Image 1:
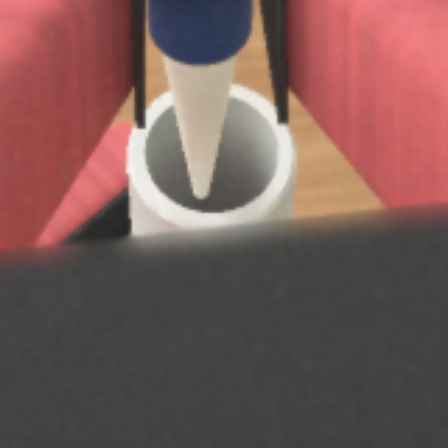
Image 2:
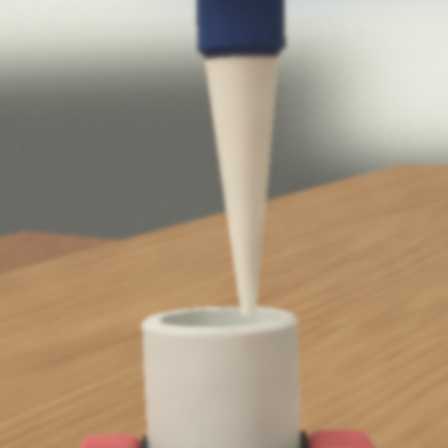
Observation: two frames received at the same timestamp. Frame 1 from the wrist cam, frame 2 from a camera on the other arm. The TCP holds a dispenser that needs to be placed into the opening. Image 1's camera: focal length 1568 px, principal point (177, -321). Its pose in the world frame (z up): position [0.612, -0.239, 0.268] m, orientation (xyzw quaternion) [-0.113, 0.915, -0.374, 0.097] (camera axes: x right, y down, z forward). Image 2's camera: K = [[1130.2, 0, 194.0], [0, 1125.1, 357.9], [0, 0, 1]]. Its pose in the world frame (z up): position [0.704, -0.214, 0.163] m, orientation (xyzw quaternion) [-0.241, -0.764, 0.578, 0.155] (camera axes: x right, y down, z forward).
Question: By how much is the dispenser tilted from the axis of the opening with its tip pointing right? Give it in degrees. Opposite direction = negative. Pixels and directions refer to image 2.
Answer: 0
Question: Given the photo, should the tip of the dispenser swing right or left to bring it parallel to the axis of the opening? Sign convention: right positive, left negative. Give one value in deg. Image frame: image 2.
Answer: 0
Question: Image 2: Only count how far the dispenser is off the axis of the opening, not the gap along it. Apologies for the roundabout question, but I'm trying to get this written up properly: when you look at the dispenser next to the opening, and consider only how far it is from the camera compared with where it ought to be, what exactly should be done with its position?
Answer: Move it farther from the camera
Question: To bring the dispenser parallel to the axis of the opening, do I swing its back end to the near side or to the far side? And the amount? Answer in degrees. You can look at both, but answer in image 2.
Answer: 0°
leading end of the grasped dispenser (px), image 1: (201, 191)
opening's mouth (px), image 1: (211, 151)
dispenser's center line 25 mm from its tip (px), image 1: (200, 24)
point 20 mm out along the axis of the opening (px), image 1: (212, 21)
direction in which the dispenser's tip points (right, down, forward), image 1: [0.01, 0.75, 0.66]
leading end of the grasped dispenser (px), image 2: (248, 314)
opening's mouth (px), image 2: (219, 317)
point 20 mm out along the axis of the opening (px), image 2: (213, 117)
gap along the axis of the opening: 0.8 mm
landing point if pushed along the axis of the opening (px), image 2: (249, 322)
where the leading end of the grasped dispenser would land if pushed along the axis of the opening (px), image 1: (201, 196)
